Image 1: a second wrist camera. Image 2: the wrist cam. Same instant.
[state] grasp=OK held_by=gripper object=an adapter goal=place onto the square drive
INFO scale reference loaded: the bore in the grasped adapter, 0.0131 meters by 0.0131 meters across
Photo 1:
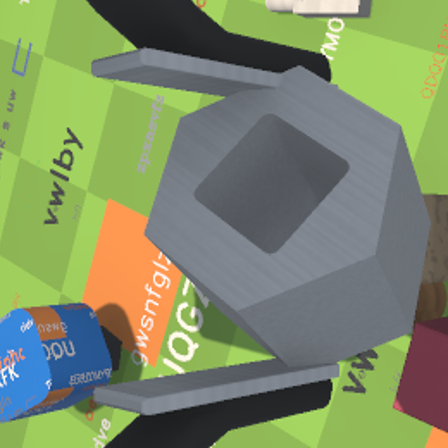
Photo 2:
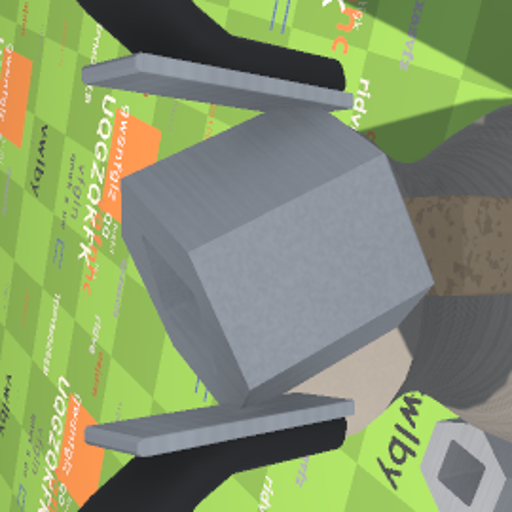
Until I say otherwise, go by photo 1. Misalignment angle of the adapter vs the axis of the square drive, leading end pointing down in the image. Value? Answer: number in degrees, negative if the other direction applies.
25

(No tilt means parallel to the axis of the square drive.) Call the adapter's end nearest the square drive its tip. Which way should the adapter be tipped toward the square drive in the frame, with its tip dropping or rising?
rising

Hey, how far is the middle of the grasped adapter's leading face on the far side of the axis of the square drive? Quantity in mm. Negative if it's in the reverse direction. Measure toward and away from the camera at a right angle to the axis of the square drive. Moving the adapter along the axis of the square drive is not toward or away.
2.7

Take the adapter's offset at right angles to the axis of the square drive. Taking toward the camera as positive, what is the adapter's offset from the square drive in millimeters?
-2.7 mm

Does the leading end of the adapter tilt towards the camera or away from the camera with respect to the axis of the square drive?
Away

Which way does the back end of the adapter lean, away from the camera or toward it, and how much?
Toward the camera, 18 degrees.

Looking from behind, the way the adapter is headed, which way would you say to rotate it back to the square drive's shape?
Counterclockwise.

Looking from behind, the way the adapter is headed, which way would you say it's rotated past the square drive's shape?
Clockwise.

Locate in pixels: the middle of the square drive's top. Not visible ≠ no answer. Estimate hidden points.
[393, 238]

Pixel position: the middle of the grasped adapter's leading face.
[323, 267]

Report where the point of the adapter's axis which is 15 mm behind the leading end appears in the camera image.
[291, 216]

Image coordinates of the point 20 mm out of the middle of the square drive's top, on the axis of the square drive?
[318, 239]

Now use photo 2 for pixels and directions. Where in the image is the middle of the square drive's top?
[426, 245]

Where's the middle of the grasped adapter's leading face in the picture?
[353, 213]

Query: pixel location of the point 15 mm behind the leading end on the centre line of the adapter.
[245, 271]

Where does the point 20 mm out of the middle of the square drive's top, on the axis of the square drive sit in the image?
[306, 245]

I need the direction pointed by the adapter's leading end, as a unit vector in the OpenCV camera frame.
[0.83, -0.44, 0.34]

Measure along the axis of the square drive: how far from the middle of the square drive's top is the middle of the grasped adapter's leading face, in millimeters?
14.9 mm

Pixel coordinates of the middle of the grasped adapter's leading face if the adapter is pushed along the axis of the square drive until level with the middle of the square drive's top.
[441, 216]

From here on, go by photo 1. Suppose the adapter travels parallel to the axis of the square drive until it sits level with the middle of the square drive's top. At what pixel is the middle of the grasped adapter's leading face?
[377, 263]

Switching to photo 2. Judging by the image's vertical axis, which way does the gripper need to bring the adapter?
Down

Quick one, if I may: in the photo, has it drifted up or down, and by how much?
Up, 3.8 mm
